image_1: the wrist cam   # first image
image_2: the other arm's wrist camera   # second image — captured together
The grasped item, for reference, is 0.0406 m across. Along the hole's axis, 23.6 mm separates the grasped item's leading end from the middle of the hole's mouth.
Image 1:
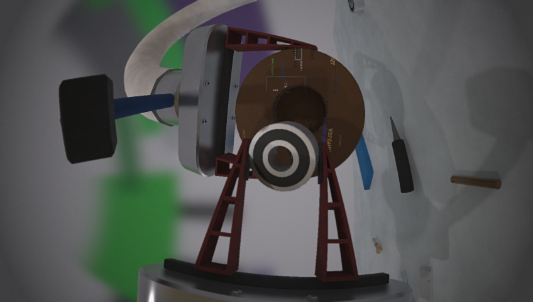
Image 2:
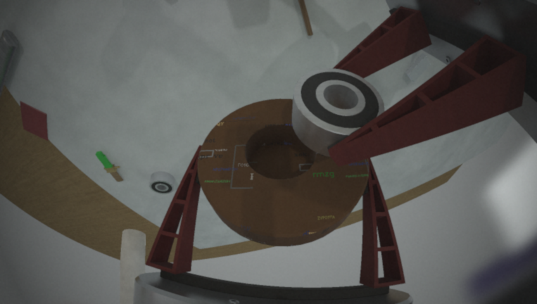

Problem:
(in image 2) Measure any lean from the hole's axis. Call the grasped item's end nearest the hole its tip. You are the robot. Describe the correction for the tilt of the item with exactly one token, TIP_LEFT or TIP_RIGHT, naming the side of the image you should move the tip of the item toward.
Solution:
TIP_RIGHT
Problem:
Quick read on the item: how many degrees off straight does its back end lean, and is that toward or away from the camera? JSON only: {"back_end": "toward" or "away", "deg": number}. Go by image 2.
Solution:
{"back_end": "toward", "deg": 8}
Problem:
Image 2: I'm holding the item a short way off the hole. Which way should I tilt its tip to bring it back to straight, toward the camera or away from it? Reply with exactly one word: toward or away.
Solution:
toward
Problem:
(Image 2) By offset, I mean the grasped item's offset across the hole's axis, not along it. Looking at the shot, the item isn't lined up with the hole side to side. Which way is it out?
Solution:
Right
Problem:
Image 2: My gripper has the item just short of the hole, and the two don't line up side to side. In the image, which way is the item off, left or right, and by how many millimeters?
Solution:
Right, 26 mm
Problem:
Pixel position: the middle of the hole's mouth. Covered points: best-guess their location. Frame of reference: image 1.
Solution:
(299,112)
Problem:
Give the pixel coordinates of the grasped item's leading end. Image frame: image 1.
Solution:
(288,152)
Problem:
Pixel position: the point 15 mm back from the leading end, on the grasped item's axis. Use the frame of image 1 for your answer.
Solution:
(281,158)
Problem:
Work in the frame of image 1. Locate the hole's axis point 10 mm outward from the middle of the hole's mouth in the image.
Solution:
(298,112)
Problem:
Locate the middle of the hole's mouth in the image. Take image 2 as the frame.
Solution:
(280,148)
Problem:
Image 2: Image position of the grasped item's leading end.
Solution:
(333,121)
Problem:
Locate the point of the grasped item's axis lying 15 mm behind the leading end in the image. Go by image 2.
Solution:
(340,99)
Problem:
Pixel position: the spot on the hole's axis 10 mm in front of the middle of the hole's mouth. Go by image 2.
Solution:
(280,136)
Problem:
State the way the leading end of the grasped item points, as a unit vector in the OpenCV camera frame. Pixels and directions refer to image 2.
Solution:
[0.04, 0.52, 0.85]
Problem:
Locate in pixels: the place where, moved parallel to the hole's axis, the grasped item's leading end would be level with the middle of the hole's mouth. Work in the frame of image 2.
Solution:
(325,152)
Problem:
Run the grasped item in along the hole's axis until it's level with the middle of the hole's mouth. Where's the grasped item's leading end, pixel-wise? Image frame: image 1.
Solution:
(292,145)
